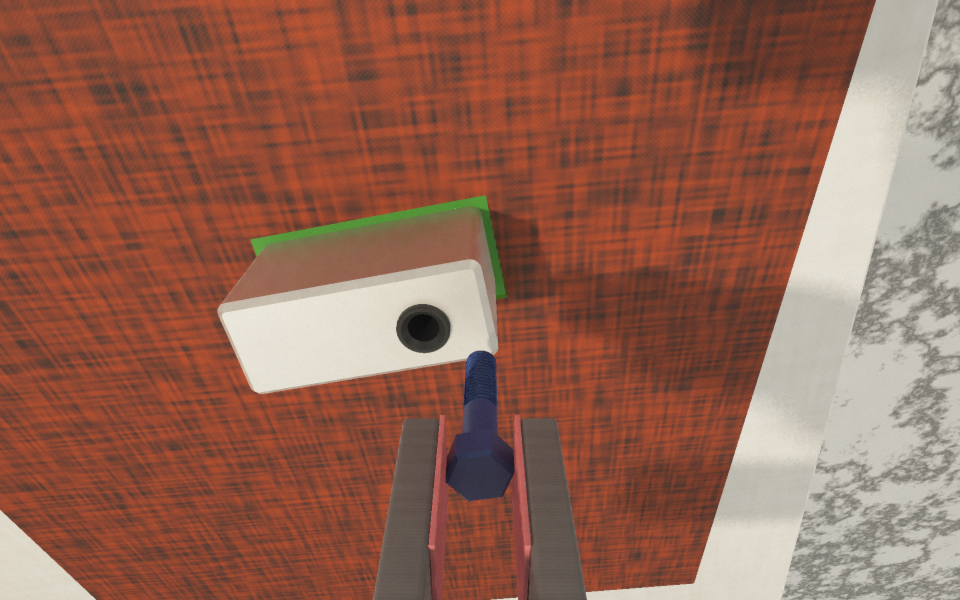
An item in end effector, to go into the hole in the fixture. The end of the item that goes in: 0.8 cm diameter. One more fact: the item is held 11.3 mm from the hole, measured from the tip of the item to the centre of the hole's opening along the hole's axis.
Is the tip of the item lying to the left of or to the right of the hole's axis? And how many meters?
Right, 0.0157 m
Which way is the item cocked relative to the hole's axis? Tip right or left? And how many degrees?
Right, 1°
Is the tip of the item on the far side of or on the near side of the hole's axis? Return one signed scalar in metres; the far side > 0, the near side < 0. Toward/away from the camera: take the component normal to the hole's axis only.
0.0013
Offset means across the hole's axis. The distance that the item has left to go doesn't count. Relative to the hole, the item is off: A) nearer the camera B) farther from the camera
B
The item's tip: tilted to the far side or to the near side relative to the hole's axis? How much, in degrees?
Far side, 1°
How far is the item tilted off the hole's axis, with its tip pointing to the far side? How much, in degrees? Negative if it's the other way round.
1
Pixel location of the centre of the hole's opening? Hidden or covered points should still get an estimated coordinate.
[423, 331]
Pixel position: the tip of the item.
[481, 362]
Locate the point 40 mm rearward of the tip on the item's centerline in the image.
[479, 472]
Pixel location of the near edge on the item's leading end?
[482, 349]
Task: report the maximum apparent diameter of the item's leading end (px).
30 px
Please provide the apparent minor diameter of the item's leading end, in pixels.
25 px
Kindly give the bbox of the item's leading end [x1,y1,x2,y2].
[466, 349, 496, 375]
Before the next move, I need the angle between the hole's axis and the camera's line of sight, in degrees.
31°
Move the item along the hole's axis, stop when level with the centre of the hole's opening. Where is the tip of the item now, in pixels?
[480, 339]
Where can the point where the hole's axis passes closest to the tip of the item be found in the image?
[419, 353]
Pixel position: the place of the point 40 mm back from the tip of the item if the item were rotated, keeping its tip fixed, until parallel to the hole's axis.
[481, 474]
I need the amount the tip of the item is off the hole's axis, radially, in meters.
0.0158 m
